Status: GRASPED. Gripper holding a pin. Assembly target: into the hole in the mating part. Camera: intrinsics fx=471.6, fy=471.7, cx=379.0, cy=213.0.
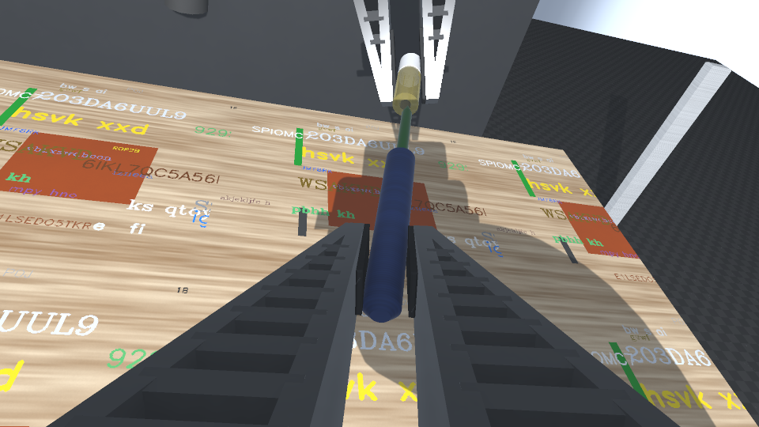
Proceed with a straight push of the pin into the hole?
Not yet. Shift the pin 0.8 mm left and 0.8 mm to the far side. Then guide it straight in.

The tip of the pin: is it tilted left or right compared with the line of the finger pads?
right
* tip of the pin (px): [407, 106]
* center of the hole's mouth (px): [405, 104]
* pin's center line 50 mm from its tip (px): [393, 213]
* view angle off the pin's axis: 28.4°
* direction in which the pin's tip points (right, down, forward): [0.11, -0.65, 0.75]
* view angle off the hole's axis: 28.3°
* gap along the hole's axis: 2.2 mm
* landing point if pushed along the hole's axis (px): [408, 102]
